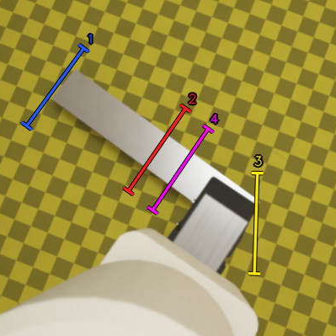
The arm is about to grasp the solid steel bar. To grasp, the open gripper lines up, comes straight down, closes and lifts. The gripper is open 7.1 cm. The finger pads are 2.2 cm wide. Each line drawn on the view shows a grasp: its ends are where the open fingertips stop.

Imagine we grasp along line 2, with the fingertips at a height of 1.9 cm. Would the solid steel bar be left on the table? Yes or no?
Yes
